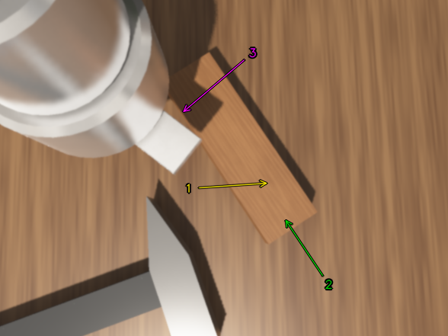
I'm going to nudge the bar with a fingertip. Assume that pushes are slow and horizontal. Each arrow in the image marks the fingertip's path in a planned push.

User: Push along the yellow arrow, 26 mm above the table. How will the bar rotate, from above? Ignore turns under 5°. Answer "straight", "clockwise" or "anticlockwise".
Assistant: anticlockwise
